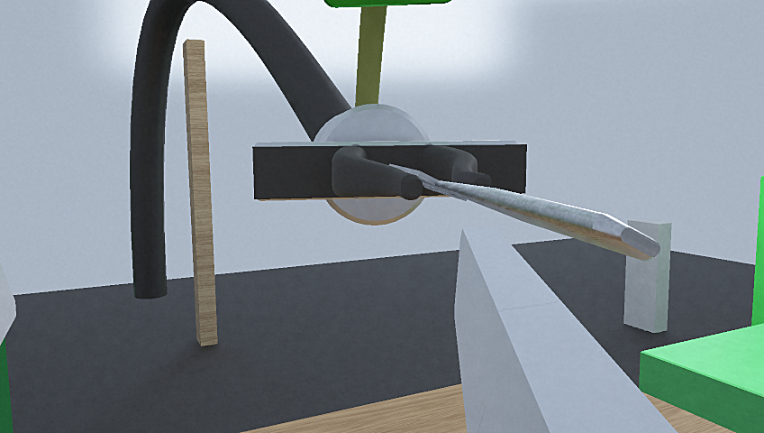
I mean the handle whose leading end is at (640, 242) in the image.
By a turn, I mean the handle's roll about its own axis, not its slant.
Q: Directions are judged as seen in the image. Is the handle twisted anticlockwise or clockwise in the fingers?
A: clockwise
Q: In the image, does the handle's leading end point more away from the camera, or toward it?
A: toward
